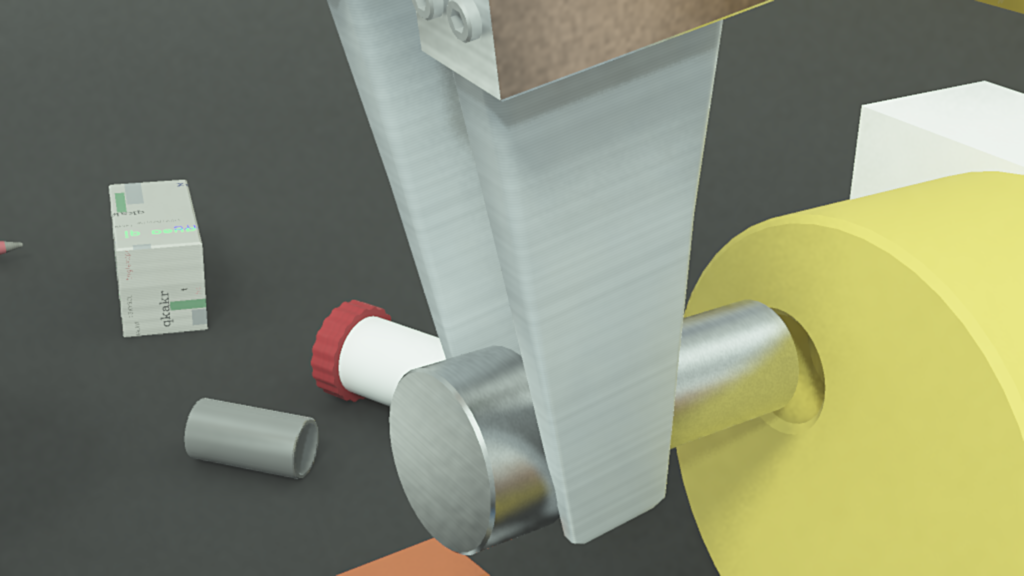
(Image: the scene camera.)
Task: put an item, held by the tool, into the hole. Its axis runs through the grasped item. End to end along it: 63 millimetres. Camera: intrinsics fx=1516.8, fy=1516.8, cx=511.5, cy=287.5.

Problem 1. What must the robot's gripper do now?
Shift the item 4 mm down in the image and 11 mm away from the camera. Then push it straight in.
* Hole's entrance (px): (779, 371)
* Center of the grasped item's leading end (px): (757, 355)
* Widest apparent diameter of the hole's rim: 114 px
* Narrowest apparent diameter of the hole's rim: 72 px
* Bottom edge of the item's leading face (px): (776, 410)
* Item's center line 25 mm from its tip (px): (640, 394)
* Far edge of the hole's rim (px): (745, 380)
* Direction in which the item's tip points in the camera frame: [0.82, -0.22, 0.53]
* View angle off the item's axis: 50°
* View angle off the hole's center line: 51°
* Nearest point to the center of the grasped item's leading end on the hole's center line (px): (725, 387)
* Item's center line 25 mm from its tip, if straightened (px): (636, 391)
